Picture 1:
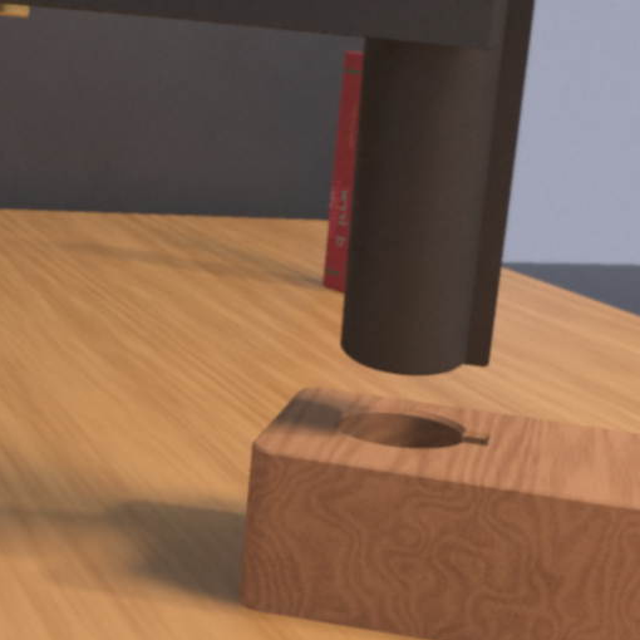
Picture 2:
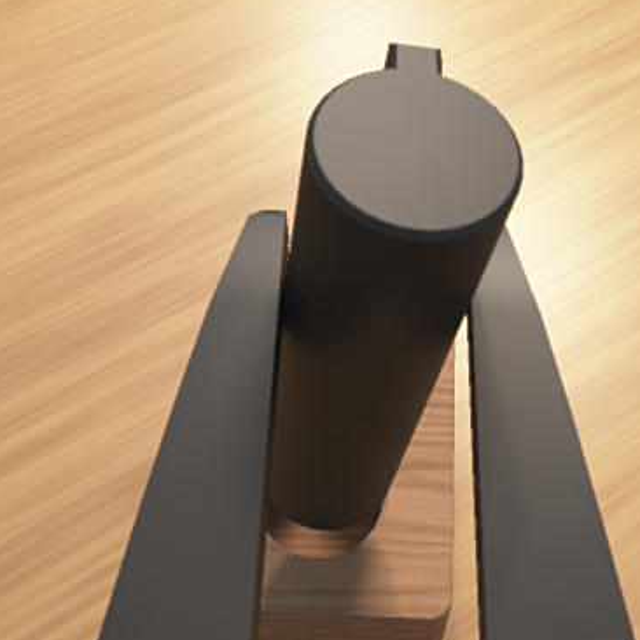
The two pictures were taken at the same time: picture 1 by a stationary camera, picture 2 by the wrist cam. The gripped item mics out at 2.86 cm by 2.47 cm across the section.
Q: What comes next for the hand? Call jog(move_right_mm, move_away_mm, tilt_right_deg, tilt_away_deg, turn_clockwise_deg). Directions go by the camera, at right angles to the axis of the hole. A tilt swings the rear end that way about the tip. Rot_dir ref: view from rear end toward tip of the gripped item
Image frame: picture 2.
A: jog(-1.5, 0.9, -8, 1, 2)
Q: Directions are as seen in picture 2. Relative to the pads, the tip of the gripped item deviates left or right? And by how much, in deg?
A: Left, 8 deg
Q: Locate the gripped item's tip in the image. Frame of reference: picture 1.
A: (404, 352)
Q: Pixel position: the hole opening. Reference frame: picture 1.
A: (399, 426)
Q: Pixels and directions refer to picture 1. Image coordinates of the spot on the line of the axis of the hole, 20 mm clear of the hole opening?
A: (411, 326)
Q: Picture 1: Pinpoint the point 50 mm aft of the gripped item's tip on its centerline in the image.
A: (430, 89)
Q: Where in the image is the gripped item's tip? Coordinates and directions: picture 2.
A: (326, 467)
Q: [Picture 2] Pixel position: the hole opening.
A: (320, 494)
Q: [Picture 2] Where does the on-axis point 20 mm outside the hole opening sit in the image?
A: (316, 453)
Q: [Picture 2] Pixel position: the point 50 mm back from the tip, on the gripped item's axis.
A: (363, 335)
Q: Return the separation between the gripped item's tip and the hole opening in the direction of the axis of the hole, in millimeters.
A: 15.2 mm
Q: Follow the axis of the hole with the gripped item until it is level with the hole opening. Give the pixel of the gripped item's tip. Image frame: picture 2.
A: (328, 497)
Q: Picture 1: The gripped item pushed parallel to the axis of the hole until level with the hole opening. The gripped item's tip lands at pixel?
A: (395, 428)
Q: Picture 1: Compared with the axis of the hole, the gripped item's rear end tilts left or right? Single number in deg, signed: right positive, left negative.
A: -1
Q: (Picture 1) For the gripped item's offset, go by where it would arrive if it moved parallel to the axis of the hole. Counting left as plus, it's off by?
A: 0.8 mm
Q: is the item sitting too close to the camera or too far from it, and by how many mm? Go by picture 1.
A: too close to the camera, 1.6 mm
